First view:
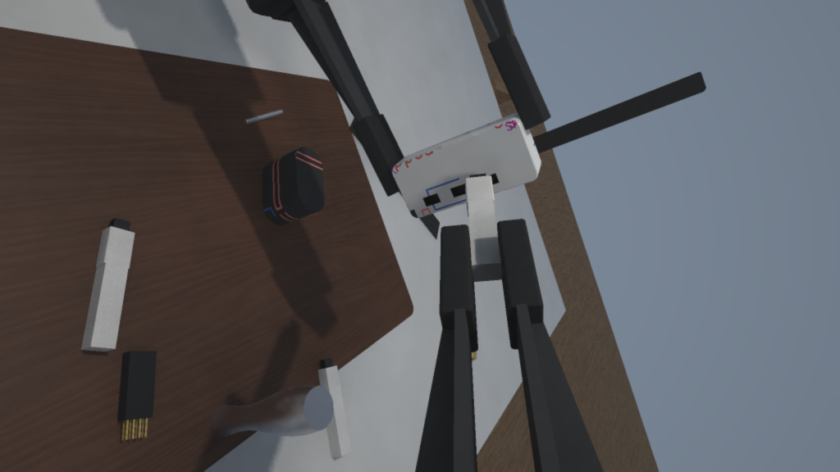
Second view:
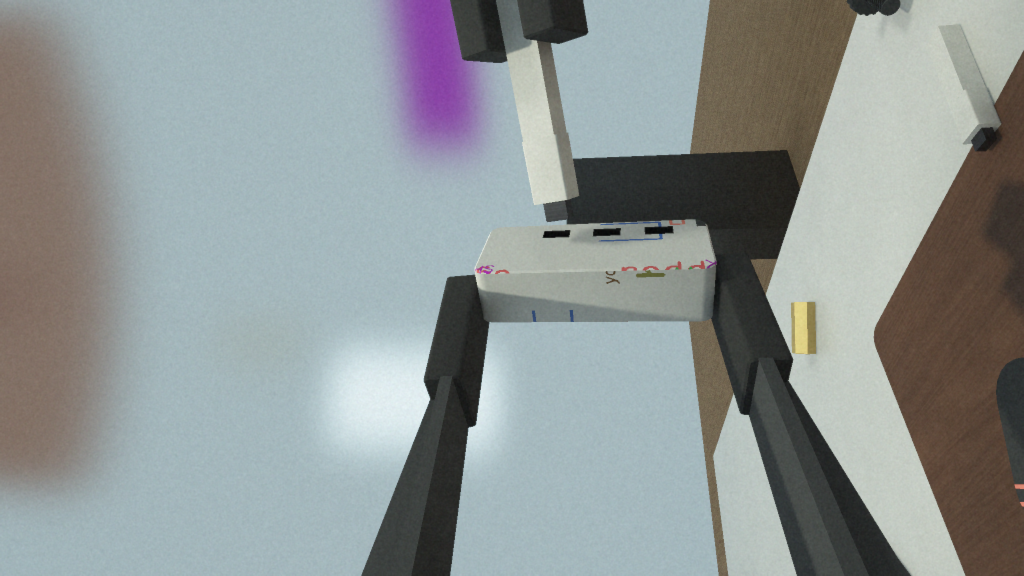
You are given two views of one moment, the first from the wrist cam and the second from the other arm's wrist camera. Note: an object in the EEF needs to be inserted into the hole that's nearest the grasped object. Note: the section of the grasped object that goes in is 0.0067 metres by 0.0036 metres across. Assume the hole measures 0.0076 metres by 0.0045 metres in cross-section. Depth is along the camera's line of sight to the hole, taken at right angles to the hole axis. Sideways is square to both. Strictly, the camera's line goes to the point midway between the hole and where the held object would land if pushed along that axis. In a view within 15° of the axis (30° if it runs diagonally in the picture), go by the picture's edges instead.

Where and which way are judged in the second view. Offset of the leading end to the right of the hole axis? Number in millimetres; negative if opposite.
1.4

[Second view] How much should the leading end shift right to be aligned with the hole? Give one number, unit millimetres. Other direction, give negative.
-1.4

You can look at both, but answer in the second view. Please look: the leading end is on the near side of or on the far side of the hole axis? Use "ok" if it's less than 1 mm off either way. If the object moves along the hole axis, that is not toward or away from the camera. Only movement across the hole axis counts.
Near side

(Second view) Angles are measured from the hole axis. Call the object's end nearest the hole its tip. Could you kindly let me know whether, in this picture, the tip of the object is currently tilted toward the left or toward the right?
The tip is tilted toward the right.

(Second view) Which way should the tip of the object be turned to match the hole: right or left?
Left

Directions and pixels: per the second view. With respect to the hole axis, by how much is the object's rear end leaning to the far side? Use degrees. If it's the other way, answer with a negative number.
19.0

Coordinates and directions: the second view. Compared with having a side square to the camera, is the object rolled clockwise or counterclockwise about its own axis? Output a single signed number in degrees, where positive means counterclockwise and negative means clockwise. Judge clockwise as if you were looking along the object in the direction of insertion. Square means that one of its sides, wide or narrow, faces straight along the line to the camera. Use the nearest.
-27.9

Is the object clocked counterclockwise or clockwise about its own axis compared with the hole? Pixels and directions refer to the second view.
Clockwise

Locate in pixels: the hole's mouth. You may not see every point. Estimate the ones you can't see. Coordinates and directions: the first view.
(489, 180)

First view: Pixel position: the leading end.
(478, 177)

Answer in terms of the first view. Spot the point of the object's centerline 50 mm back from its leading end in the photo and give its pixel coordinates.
(485, 257)

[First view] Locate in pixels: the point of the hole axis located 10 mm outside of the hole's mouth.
(484, 188)

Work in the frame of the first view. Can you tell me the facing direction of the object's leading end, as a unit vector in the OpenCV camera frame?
[0.04, -0.63, 0.77]

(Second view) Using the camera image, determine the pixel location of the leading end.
(560, 219)

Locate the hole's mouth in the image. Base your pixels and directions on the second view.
(556, 234)

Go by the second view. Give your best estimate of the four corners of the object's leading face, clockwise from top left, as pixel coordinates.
(546, 222), (552, 220), (574, 217), (568, 219)

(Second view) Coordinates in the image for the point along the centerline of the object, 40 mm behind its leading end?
(532, 67)

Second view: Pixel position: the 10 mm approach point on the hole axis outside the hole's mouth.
(553, 201)

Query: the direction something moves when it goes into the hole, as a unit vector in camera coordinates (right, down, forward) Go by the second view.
[0.13, 0.85, 0.52]

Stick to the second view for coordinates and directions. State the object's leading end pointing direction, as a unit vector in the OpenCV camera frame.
[0.20, 0.96, 0.20]

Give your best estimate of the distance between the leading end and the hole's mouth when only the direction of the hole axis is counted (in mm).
6.5 mm

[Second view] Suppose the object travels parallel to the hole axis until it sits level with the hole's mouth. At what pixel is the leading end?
(562, 241)

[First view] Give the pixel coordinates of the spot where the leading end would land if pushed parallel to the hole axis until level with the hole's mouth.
(481, 172)
